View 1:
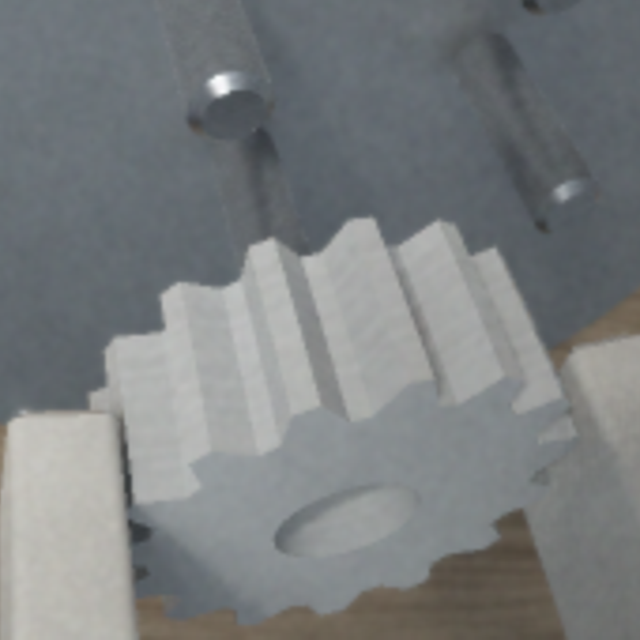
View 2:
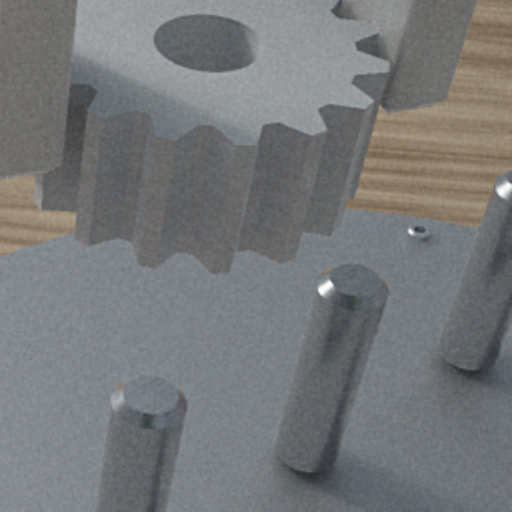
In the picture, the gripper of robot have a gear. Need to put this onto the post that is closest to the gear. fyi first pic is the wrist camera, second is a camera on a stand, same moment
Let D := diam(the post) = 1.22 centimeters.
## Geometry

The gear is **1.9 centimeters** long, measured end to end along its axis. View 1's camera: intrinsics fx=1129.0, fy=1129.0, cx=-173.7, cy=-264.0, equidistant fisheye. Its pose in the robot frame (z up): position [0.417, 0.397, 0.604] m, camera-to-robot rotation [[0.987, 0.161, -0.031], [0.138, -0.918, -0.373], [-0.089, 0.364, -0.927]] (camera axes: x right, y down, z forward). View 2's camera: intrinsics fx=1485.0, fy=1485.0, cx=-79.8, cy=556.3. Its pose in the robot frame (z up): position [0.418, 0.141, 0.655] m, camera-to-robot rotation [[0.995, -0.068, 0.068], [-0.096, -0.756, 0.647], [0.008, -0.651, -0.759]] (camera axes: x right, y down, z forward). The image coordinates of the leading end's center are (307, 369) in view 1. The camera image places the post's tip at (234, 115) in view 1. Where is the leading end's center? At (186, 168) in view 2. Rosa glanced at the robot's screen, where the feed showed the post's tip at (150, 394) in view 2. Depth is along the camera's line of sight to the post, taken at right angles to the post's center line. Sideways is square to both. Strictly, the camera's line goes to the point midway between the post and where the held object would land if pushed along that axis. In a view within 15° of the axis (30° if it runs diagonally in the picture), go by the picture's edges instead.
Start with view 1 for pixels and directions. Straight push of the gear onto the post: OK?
Yes. It's lined up and straight, so slide it straight on.
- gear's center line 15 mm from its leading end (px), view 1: (338, 488)
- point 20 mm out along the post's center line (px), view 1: (267, 224)
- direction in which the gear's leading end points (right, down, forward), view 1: [0.09, -0.36, 0.93]
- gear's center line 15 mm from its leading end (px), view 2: (203, 70)
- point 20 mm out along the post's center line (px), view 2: (167, 295)
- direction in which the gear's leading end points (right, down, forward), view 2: [-0.01, 0.65, 0.76]
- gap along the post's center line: 42.0 mm
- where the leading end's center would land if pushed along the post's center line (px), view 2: (148, 393)
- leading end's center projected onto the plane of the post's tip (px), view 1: (233, 114)
